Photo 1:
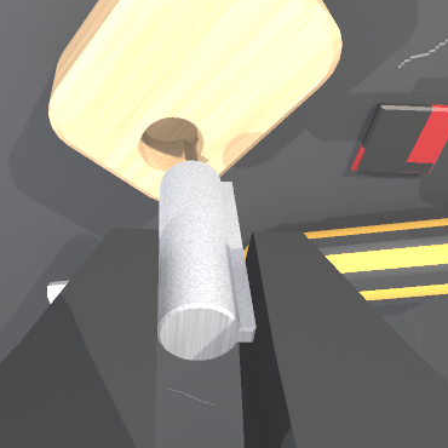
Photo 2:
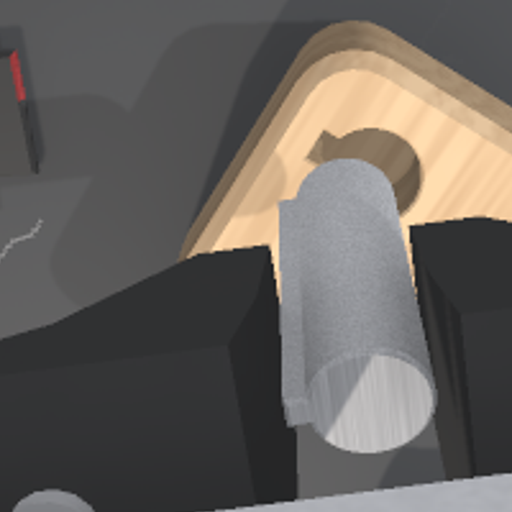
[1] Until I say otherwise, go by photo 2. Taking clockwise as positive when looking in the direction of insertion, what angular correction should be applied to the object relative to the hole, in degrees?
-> 39°
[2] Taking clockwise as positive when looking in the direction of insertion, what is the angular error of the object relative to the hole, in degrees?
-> -39°
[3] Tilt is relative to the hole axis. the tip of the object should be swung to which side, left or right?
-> right
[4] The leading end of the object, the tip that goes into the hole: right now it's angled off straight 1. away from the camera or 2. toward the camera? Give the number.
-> 2
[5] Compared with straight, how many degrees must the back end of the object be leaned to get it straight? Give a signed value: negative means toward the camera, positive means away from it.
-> -6°
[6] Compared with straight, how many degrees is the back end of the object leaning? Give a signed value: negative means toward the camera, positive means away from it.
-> +6°
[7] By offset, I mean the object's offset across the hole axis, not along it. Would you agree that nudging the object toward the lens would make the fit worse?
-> Yes
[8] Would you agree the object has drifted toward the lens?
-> Yes
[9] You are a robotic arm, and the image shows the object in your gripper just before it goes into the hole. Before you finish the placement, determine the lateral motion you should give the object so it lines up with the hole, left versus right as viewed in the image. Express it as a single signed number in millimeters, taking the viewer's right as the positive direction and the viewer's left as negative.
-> +3.2 mm
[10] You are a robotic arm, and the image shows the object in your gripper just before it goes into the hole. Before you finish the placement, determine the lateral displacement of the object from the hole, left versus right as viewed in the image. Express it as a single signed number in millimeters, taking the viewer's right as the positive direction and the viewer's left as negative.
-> -3.2 mm
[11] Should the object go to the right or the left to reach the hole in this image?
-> The right
